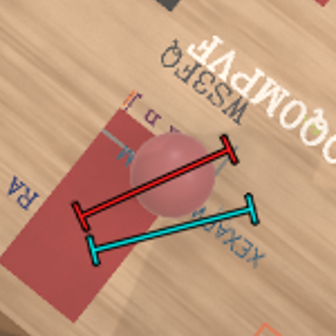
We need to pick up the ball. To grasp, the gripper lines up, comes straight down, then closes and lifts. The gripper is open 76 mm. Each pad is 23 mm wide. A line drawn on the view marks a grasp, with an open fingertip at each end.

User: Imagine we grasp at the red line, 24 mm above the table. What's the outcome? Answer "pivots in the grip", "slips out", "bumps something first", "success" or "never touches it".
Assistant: success
